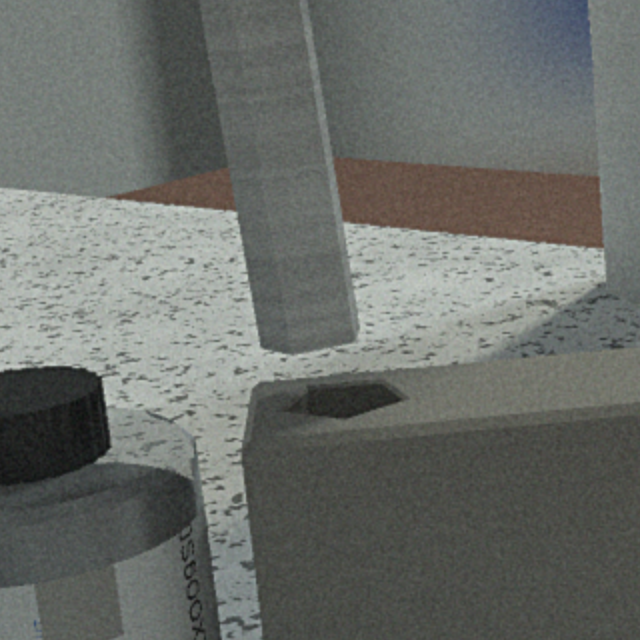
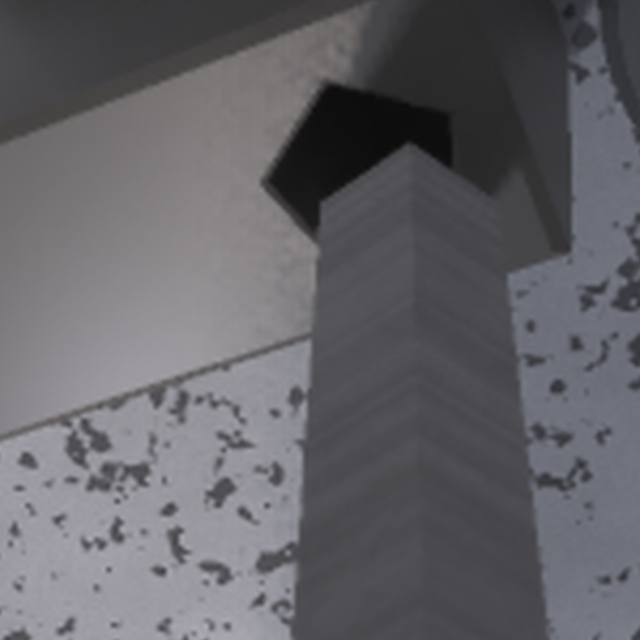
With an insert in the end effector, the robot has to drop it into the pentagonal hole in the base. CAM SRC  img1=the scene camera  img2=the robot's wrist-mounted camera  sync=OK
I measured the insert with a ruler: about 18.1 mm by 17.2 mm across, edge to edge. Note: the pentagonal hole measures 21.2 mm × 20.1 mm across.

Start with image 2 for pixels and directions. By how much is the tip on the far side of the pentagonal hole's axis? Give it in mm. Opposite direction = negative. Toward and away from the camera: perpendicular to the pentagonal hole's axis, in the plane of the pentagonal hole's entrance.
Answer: 0.0
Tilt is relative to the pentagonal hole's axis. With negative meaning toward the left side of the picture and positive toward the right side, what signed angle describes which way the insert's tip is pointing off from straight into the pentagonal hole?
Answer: -5°
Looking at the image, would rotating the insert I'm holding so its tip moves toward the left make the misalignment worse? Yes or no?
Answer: Yes
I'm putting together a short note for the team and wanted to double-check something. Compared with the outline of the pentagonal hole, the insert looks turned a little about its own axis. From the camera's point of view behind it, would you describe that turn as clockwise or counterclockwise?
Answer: Clockwise
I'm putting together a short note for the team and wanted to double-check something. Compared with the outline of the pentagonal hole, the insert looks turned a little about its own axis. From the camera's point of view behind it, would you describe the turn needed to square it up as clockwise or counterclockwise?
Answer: Counterclockwise
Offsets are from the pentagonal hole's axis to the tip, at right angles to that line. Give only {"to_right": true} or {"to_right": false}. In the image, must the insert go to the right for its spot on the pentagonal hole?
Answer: {"to_right": false}
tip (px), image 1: [314, 341]
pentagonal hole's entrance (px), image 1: [344, 398]
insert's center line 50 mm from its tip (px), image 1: [266, 55]
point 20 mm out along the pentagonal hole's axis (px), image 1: [333, 288]
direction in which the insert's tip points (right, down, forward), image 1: [0.12, 0.96, 0.24]
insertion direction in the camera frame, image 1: [0.05, 0.96, 0.29]
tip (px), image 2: [409, 229]
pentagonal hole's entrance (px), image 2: [368, 179]
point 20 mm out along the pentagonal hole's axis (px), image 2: [350, 263]
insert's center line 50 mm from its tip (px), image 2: [416, 522]
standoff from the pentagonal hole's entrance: 10.1 mm
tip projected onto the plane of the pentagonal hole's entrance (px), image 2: [416, 188]
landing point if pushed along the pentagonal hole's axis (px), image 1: [320, 395]
